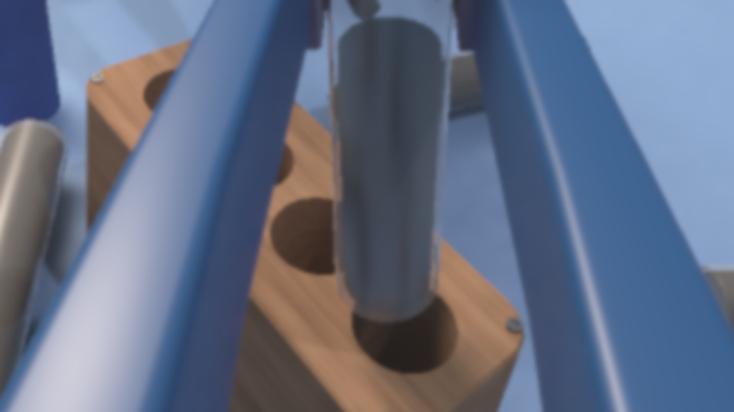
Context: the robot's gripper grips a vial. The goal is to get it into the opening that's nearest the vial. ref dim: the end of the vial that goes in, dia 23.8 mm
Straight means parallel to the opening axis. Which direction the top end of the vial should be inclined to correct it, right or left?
It should be inclined to the right.
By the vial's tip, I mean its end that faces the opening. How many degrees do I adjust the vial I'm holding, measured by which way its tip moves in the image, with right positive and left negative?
-9°
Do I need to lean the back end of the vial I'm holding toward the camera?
No.
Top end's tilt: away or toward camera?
toward
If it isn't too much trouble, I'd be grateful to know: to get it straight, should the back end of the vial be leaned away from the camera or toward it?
Away
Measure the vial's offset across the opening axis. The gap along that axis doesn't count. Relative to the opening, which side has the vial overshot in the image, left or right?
Left
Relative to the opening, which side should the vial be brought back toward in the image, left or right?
Right
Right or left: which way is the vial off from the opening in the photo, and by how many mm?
Left, 6.5 mm
